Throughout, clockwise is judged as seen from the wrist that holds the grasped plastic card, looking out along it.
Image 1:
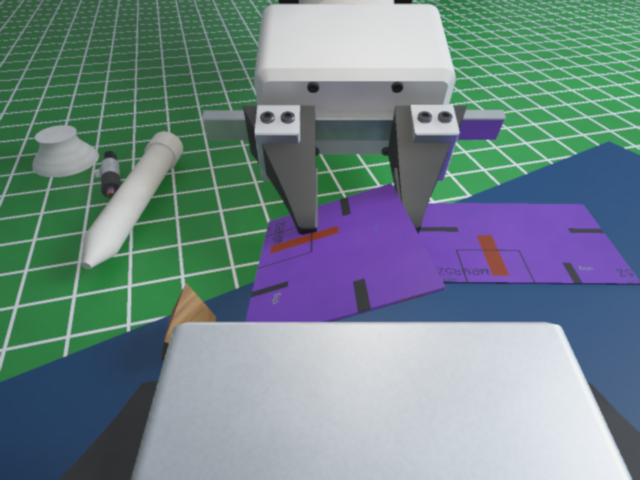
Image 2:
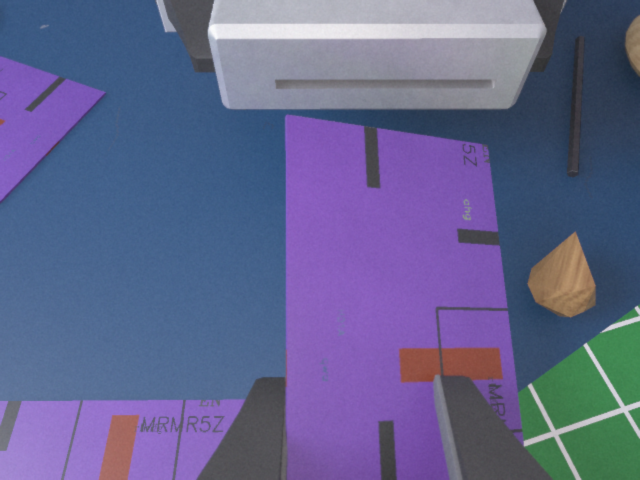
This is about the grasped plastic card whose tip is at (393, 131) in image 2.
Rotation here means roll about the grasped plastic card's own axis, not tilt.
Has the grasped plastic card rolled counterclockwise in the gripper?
no
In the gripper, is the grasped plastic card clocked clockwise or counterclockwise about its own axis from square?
clockwise
